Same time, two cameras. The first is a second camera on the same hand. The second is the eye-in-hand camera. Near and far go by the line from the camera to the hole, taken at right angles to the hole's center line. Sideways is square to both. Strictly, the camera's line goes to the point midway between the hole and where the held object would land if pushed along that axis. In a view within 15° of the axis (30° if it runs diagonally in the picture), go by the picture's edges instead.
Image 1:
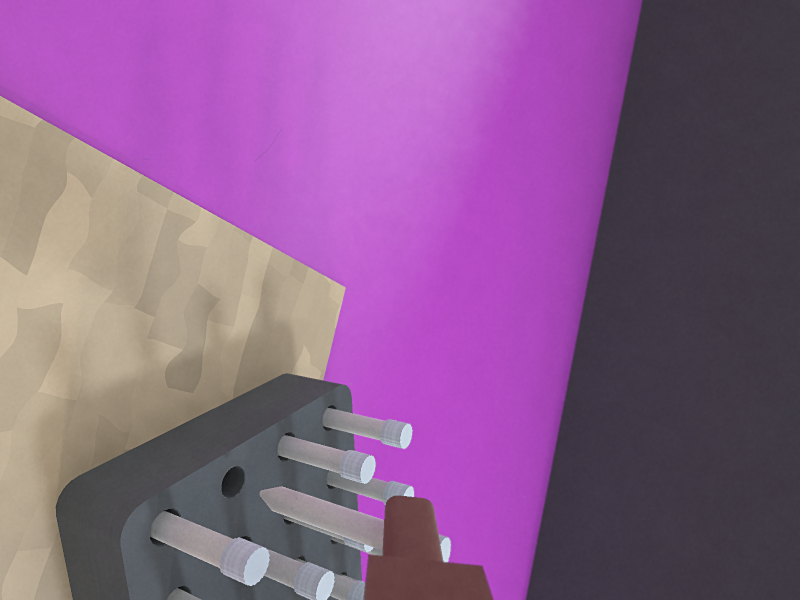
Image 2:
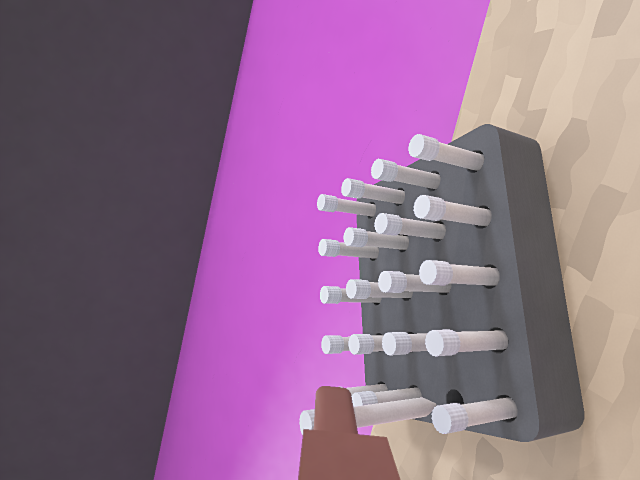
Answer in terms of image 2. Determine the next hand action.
It's lined up and straight, so push it straight in.
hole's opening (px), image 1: [233, 482]
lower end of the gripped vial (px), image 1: [261, 493]
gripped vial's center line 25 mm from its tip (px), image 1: [319, 513]
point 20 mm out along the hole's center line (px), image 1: [276, 496]
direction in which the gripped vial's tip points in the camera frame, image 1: [-0.87, -0.09, 0.49]
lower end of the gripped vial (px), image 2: [434, 405]
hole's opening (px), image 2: [454, 401]
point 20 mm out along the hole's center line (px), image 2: [424, 405]
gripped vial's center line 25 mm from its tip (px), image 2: [393, 411]
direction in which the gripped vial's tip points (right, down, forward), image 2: [0.86, 0.09, 0.50]
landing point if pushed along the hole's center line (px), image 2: [456, 402]
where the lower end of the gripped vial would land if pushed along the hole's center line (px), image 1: [231, 482]
